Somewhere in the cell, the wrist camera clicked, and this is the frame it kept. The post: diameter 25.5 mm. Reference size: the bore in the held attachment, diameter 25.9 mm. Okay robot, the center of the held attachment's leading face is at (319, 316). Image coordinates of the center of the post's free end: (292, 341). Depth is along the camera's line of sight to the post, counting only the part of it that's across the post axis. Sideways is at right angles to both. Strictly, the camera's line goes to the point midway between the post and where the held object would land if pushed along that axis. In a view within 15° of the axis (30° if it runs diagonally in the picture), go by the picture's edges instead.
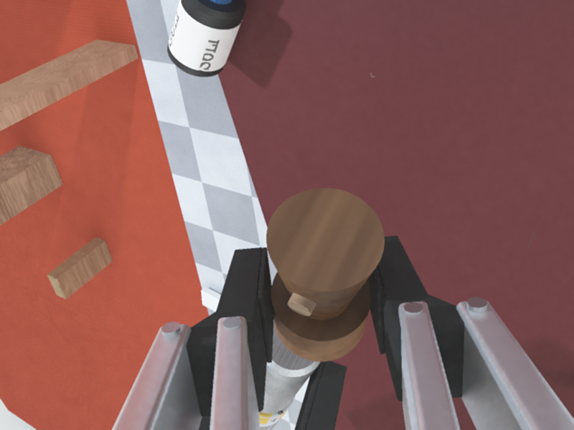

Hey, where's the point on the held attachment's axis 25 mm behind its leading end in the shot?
(321, 286)
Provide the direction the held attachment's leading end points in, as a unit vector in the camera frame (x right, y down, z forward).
[0.02, 0.52, 0.85]
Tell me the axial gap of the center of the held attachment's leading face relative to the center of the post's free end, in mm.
26.6
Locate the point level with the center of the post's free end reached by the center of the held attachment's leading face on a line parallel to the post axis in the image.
(304, 341)
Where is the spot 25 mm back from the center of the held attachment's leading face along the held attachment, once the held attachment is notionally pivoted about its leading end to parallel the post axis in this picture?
(337, 287)
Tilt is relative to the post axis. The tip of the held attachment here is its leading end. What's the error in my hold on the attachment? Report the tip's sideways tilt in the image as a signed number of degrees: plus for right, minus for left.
10°
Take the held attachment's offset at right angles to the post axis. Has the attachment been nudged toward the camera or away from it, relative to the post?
Away from it
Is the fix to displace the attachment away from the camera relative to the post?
No
